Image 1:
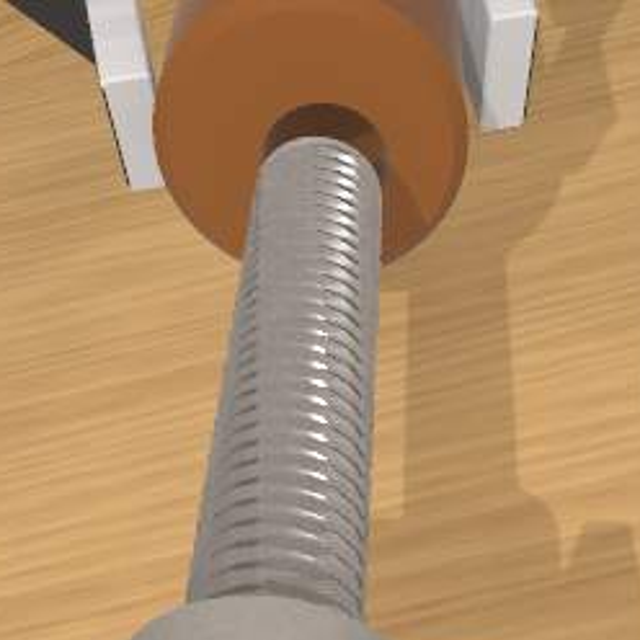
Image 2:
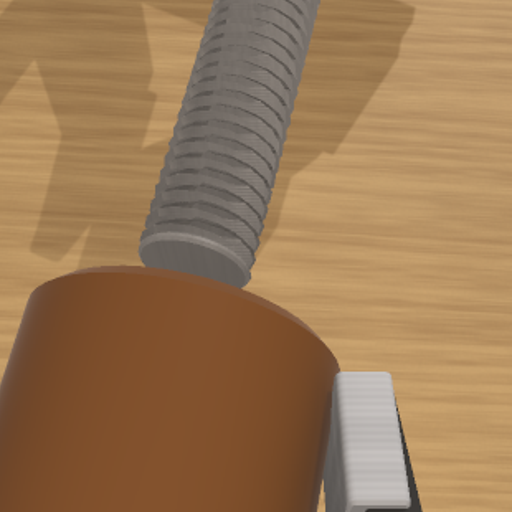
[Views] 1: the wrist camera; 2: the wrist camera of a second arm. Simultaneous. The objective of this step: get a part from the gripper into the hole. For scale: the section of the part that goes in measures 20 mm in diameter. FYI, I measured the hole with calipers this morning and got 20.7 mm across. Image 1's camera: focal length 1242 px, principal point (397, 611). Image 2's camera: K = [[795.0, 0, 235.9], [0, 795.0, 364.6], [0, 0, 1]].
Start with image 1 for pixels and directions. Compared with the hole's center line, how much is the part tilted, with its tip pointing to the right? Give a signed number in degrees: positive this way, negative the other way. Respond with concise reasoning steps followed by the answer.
Tip at (319, 193)
50 mm back along its center line: (296, 404)
If it were straight, that would be at (307, 406)
The difference has a component of 10.6 px to the left
At about 7.87 px/mm, that's 10.6 / 7.87 = 1.3 mm
Its rear end leans asin(1.3 / 50) = 1° that way, so its tip points to the right
So: 1
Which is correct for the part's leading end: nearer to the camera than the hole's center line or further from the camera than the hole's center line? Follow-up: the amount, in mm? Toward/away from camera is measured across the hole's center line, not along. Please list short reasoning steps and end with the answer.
Image 1: tip at (319, 193), hole at (325, 164)
Image 2: tip at (192, 268), hole at (175, 338)
Let g be the gap along the axis, d the offset away from image 1's camera, and s the offset to the right in image 1
s ≈ -0.7 mm
In image 1 it looks 4.2 mm out along the axis: 0.5 g + 0.87 d = 4.2
In image 2 it looks 12.0 mm out along the axis: 0.93 g - 0.34 d - 0.11 s = 12.0
Solving: g = 12.1 mm, d = -2.1 mm
So: 2.1 mm nearer
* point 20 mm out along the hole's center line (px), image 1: (321, 234)
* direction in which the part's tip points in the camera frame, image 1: [0.01, -0.76, 0.65]
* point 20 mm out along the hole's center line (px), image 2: (201, 233)
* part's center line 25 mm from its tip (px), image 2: (227, 145)
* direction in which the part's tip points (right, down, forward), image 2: [-0.23, 0.92, -0.33]
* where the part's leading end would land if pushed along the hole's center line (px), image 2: (176, 333)
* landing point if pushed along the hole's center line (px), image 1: (321, 152)
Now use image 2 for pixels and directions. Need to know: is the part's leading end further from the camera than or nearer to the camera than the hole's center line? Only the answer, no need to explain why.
nearer
